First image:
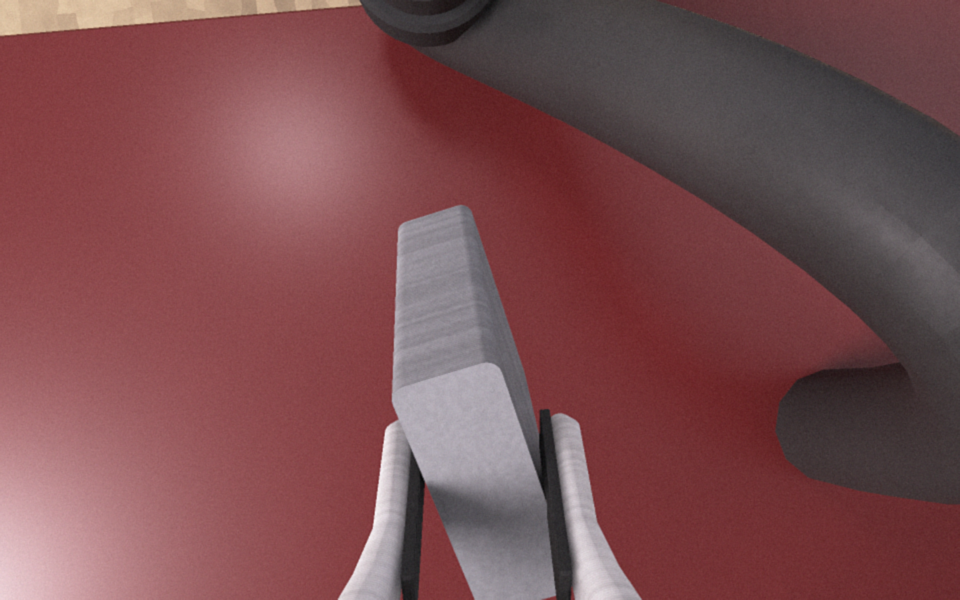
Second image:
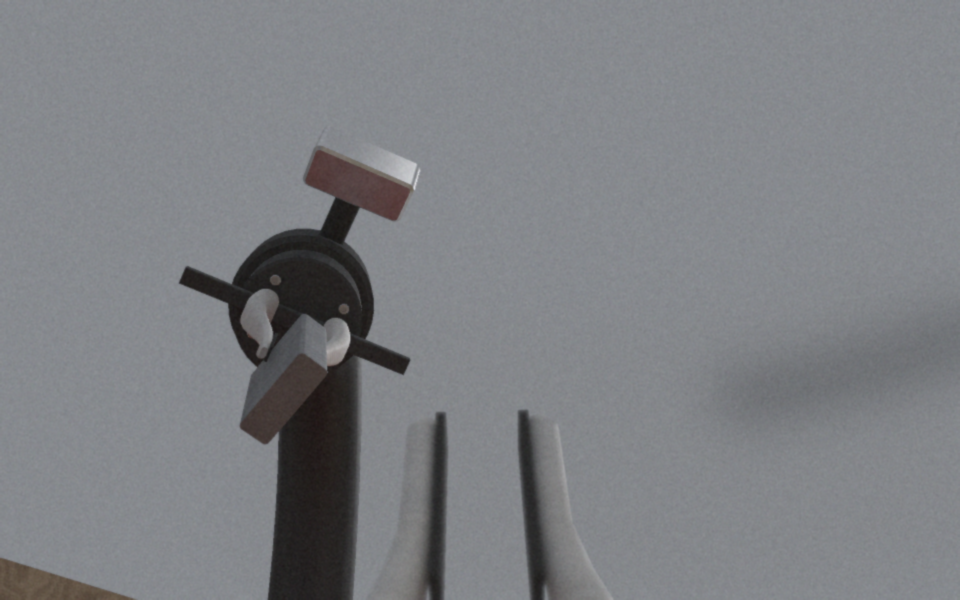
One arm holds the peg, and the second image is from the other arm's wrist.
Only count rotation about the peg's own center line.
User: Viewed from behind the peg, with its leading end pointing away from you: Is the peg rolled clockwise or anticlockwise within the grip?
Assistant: Anticlockwise
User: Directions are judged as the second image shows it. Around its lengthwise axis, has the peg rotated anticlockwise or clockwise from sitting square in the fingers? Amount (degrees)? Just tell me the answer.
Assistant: Clockwise, 15.6 degrees
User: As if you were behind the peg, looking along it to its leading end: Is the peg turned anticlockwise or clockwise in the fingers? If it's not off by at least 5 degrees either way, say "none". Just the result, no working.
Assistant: Anticlockwise
